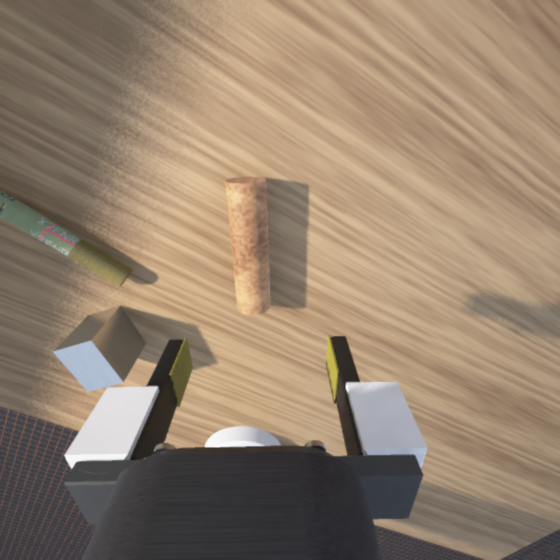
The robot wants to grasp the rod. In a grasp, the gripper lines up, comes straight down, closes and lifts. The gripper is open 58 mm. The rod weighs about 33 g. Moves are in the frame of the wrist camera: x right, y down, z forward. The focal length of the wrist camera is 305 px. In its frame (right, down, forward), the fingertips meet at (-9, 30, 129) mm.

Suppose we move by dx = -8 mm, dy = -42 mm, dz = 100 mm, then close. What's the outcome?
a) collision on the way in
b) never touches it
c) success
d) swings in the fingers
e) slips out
c

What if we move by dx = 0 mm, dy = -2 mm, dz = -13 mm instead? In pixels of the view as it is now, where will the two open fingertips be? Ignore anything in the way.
(180, 355) and (332, 352)

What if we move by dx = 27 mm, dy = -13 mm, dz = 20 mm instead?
(257, 316) and (375, 313)

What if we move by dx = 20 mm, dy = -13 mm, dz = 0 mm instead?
(237, 321) and (374, 319)

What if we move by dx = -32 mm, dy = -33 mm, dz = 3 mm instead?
(119, 275) and (252, 272)

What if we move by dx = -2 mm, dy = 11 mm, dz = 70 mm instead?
(218, 343) and (306, 341)

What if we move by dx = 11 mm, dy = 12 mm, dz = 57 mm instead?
(235, 350) and (330, 348)

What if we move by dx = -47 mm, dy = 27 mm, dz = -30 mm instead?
(20, 455) and (198, 452)
